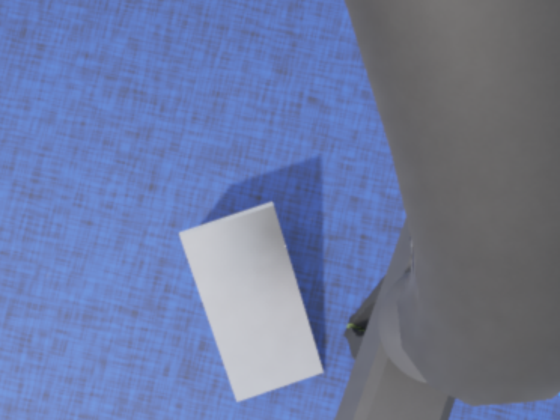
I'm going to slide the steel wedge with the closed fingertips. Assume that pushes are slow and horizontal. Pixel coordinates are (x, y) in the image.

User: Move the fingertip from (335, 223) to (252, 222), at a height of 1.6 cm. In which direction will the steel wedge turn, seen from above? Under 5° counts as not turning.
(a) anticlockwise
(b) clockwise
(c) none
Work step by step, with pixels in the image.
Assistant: In the image, it goes mostly left.
The center of mass is at (245, 282).
The push's line passes above the center of mass.
Pushing left, above the center of mass, turns it counterclockwise.
Answer: a
